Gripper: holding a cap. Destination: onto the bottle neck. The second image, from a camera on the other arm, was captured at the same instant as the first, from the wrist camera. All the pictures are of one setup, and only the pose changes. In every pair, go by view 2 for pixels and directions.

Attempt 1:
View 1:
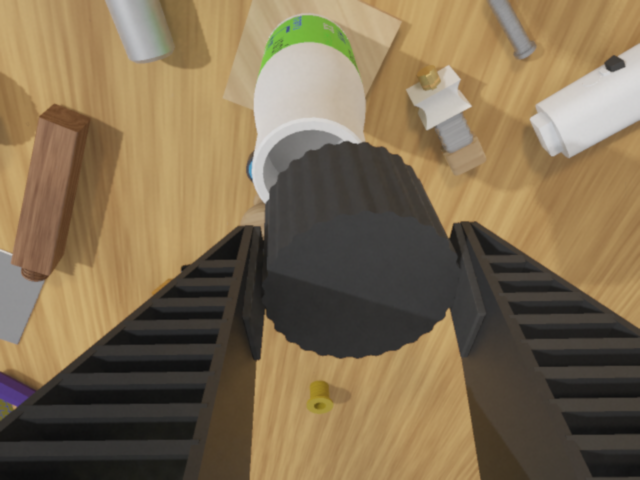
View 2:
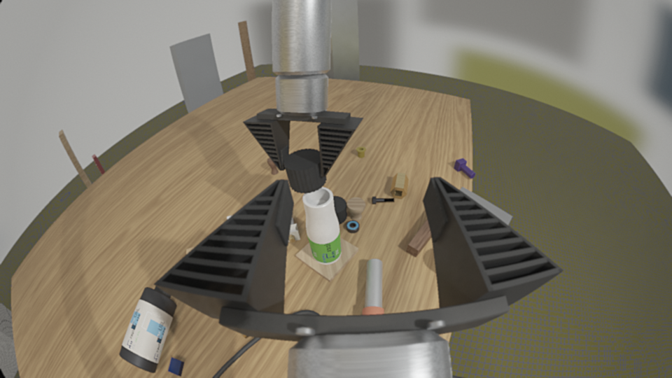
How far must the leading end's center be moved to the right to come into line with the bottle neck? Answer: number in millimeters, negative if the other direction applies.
7.4

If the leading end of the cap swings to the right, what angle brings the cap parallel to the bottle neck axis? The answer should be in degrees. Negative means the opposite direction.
-2

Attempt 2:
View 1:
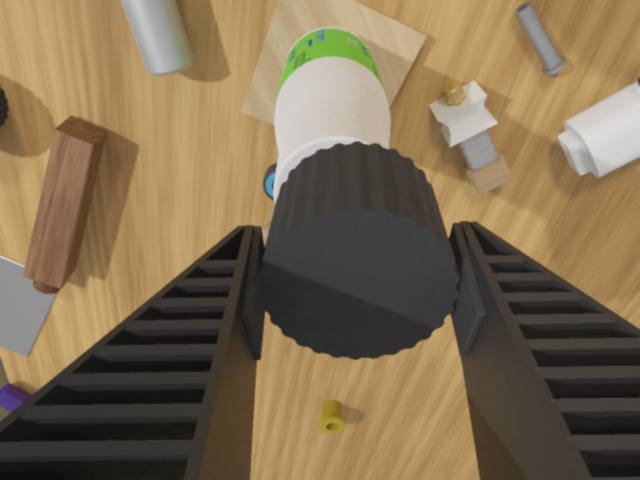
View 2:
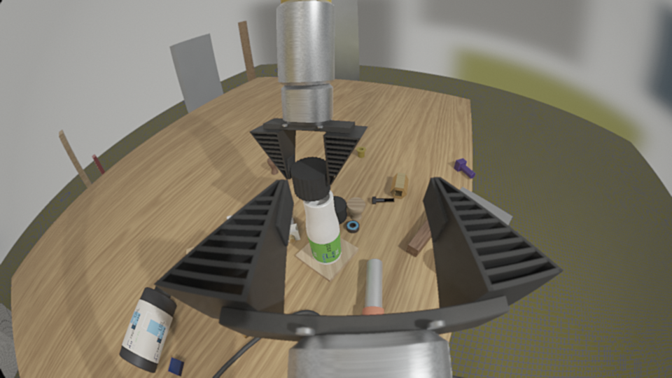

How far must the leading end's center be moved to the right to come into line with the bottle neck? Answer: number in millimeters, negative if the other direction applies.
4.4

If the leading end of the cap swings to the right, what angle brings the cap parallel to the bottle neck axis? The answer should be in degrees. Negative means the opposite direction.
2

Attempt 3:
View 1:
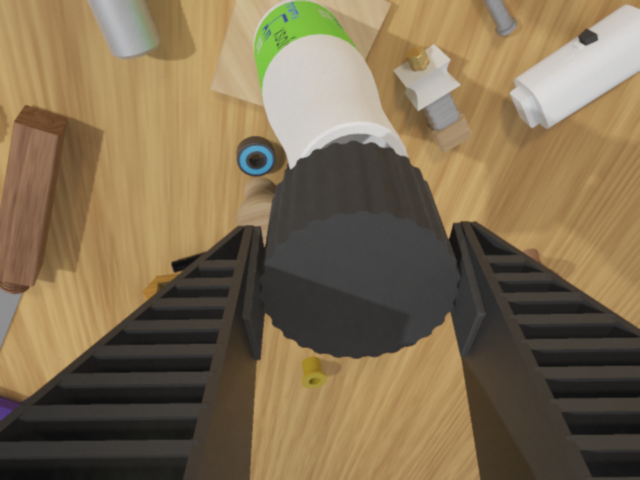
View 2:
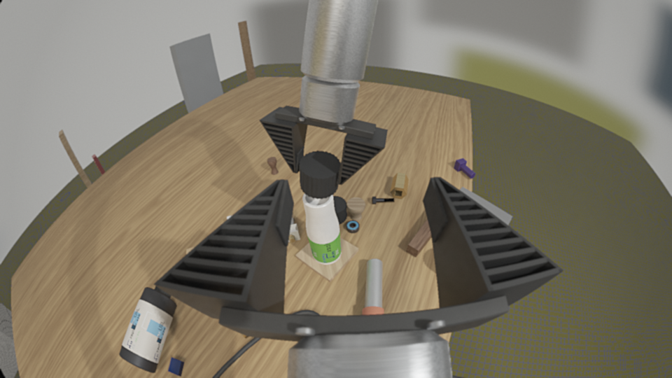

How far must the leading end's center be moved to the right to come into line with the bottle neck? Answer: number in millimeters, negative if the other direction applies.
-3.5

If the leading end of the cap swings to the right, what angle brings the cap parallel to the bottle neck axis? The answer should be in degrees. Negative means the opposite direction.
7

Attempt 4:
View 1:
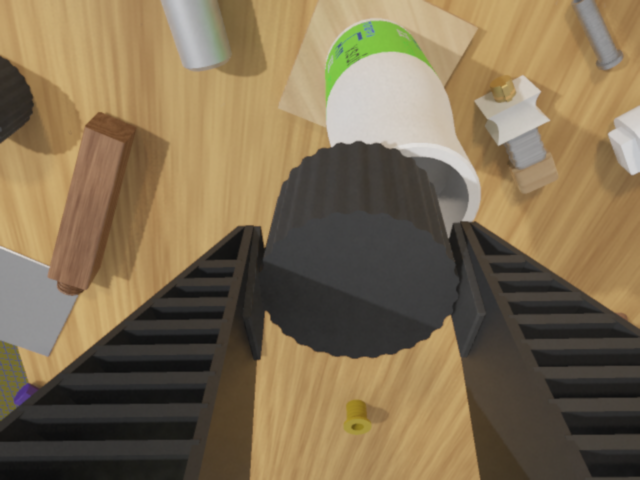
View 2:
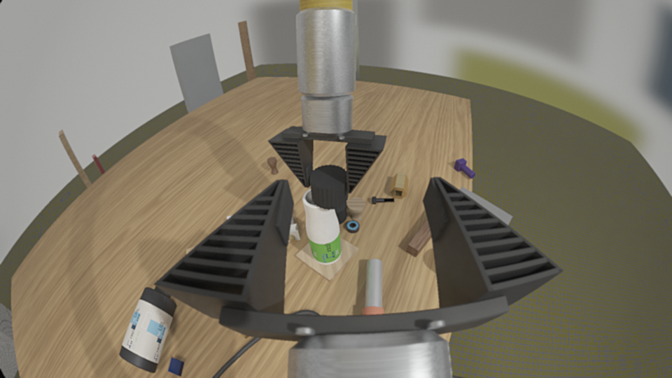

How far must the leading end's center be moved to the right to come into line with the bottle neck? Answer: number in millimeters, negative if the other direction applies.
-13.4

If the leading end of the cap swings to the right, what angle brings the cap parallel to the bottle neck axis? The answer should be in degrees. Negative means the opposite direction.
3

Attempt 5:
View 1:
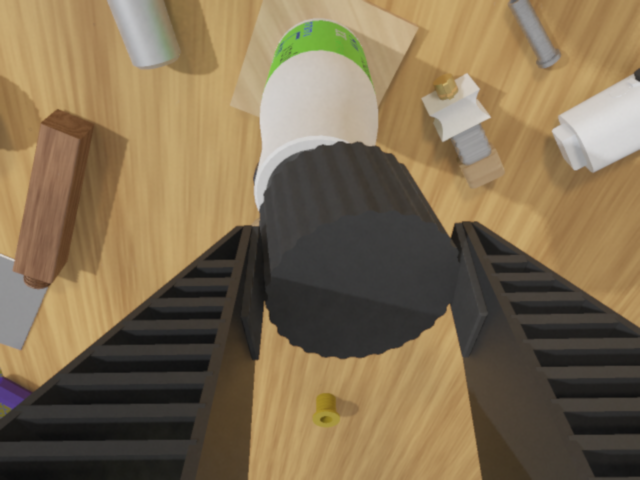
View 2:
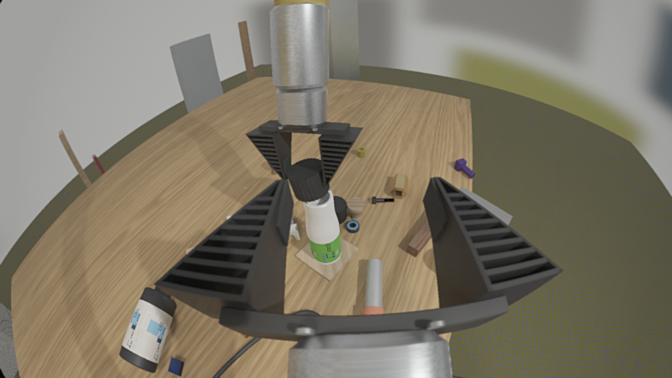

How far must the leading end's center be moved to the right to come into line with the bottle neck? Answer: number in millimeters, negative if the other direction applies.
4.8

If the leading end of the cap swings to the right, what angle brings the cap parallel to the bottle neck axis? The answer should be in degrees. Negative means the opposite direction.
-8
